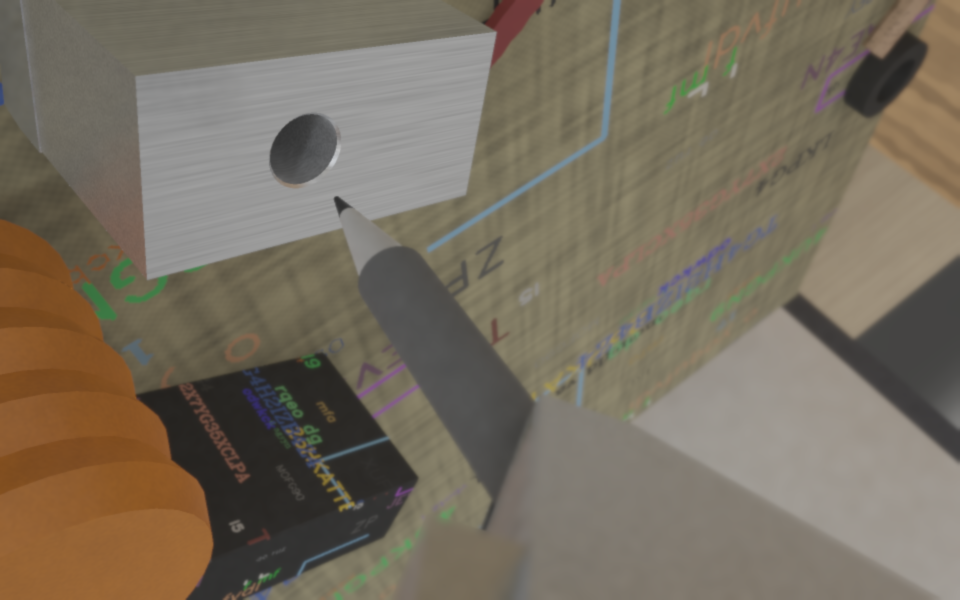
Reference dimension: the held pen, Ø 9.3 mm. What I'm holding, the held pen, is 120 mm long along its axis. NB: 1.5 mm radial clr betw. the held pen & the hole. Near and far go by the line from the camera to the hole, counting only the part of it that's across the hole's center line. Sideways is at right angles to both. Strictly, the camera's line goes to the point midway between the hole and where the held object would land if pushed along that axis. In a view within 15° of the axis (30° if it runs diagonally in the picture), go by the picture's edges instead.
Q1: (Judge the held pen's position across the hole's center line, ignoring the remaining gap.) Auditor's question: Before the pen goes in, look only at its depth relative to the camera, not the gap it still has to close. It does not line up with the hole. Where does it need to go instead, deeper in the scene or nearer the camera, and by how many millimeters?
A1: Deeper in the scene, 4.1 mm
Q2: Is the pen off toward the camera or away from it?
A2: toward
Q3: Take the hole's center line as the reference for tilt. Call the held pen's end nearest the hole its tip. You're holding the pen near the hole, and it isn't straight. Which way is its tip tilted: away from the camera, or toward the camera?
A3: away
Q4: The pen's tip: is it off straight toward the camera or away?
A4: Away, by 12.7°.
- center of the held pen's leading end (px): [336, 198]
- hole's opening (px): [305, 151]
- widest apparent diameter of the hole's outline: 77 px
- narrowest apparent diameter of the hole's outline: 59 px
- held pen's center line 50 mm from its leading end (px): [492, 418]
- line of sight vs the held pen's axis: 33.6°
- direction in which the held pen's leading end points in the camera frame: [-0.44, -0.54, 0.71]
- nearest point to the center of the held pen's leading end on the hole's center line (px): [362, 198]
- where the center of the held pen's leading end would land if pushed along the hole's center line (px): [280, 150]
